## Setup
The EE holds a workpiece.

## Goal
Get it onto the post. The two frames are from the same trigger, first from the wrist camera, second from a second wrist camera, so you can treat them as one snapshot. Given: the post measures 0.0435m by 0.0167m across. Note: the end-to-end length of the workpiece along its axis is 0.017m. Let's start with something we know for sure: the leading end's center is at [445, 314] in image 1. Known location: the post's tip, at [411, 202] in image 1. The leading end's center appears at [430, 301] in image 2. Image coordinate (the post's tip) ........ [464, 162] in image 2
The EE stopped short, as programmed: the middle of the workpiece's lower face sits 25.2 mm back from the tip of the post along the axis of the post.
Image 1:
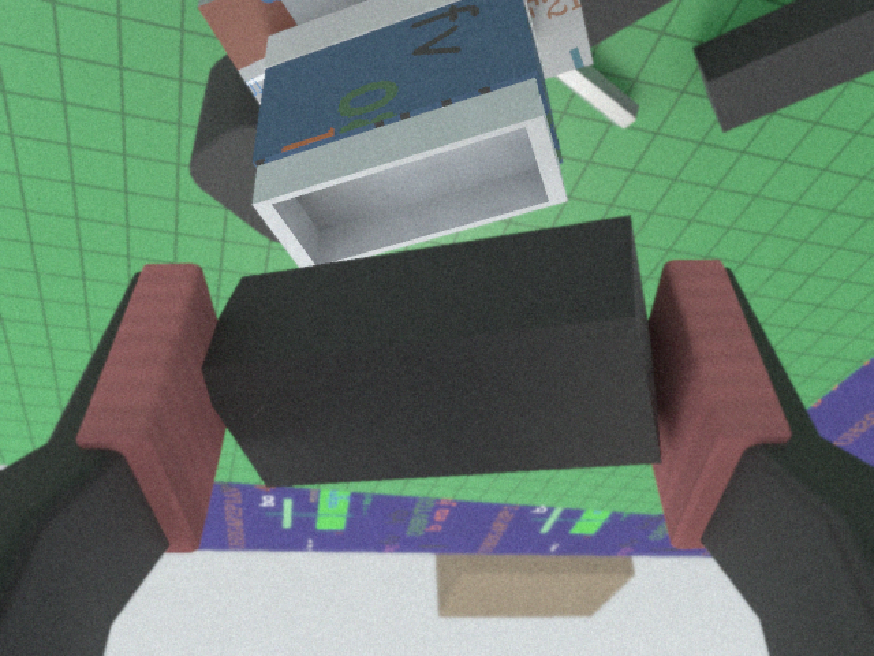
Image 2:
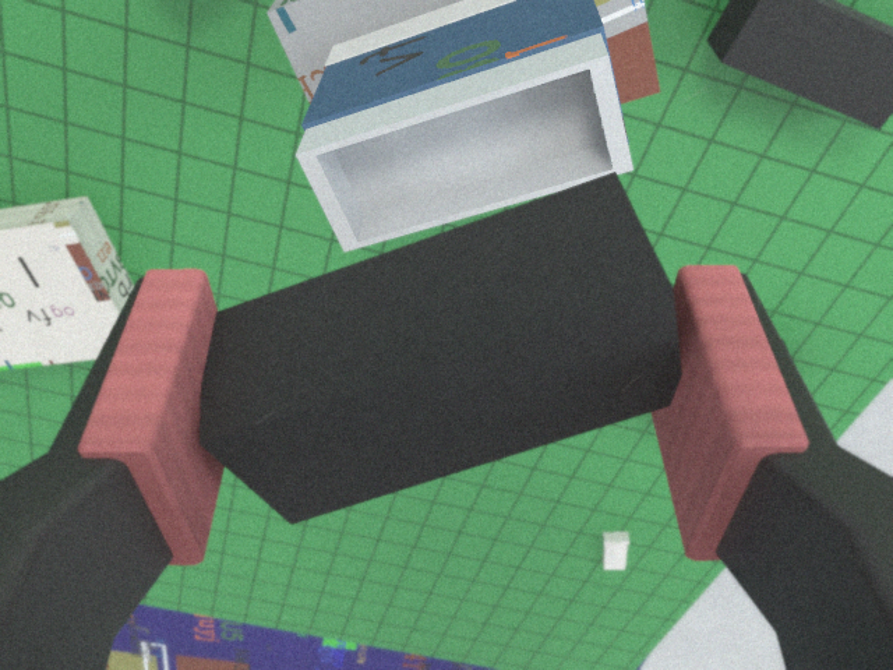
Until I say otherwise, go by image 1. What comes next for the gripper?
Tilt the workpiece's rear end 12° right and 12° away from the camera, pivoting on its leading end. Shift the workpiece 3.6 mm left and 5.2 mm away from the camera. Then slide it straight on.

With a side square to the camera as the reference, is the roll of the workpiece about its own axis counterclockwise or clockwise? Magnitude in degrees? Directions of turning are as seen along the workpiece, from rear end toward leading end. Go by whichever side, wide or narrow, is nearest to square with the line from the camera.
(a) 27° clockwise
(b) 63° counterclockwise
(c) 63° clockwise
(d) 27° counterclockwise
d

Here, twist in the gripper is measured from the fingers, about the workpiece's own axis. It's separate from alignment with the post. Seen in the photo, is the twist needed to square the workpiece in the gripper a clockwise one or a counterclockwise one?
It's a clockwise twist.

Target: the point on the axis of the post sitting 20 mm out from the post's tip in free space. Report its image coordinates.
[416, 308]

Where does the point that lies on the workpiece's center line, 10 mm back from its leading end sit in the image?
[432, 370]

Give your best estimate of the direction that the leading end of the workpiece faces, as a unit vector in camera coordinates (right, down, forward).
[0.16, -0.65, 0.74]

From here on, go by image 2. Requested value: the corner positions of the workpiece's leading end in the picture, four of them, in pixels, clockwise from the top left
[202, 314], [614, 169], [634, 290], [284, 406]

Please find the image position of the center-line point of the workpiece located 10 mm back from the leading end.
[445, 368]

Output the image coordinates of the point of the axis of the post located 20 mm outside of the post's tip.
[461, 240]

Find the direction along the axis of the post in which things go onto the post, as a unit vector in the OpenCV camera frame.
[0.03, -0.63, 0.78]

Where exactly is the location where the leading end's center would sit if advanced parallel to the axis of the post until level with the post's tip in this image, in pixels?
[439, 196]

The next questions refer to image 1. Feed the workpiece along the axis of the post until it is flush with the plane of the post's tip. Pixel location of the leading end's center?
[435, 174]

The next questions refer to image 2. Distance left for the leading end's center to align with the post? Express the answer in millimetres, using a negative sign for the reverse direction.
-3.2

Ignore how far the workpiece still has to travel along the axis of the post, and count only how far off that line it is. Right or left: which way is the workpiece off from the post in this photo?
It's off to the left.
